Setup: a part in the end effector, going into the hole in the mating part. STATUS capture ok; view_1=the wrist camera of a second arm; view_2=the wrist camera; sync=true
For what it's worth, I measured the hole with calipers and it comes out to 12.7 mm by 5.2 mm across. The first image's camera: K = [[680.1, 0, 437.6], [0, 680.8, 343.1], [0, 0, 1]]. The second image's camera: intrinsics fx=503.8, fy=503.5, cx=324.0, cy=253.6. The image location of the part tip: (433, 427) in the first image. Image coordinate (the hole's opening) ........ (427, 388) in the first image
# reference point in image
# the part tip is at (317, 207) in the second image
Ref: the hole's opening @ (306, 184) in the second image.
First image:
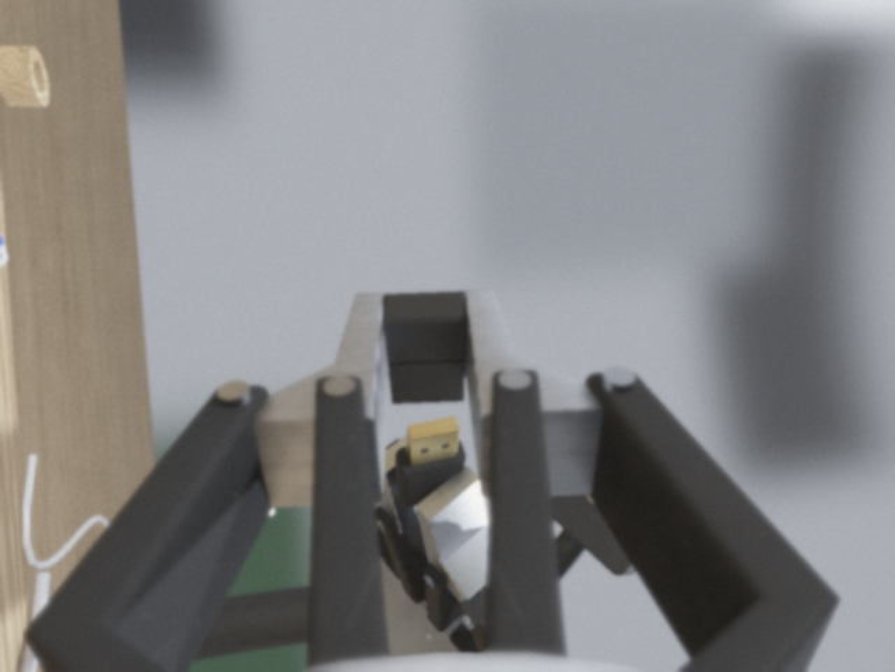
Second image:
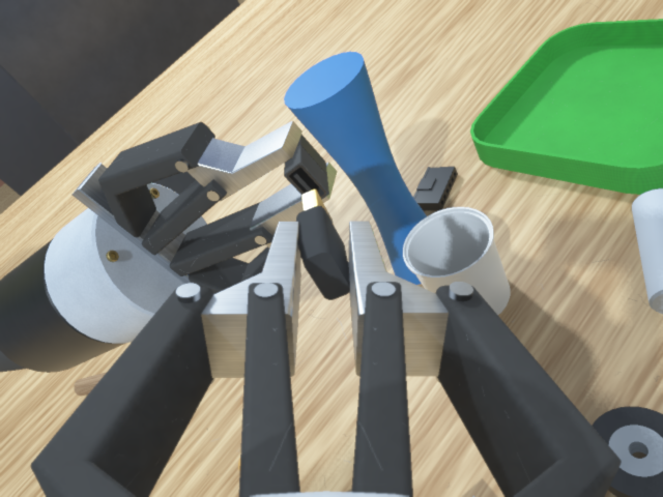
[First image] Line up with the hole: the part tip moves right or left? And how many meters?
left, 0.001 m

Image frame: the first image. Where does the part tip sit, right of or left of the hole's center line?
right

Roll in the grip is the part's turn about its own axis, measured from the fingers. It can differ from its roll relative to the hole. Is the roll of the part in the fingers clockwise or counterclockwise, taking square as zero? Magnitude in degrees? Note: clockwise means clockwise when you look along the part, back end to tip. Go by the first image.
counterclockwise, 24°

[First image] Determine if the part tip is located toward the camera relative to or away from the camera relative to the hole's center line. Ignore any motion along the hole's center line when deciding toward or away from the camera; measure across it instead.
away

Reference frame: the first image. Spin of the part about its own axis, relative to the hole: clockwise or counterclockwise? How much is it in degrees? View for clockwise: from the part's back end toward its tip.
clockwise, 14°

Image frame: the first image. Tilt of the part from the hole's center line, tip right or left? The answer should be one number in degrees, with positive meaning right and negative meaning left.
4

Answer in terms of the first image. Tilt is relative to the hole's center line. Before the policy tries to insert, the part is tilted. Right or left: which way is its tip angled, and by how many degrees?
Right, 4 degrees

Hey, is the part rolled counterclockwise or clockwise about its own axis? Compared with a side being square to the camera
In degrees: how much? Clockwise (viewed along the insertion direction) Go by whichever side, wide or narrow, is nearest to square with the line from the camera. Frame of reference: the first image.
clockwise, 21°
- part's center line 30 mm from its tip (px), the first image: (427, 489)
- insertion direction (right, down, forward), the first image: [-0.01, -0.65, -0.76]
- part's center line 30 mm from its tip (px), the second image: (327, 275)
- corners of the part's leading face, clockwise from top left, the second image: (301, 195), (315, 188), (332, 219), (319, 225)
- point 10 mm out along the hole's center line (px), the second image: (307, 199)
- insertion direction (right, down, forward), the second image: [-0.04, -0.58, 0.82]
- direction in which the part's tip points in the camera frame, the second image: [-0.09, -0.62, 0.78]
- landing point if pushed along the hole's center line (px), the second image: (315, 174)
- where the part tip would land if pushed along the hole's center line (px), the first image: (432, 371)
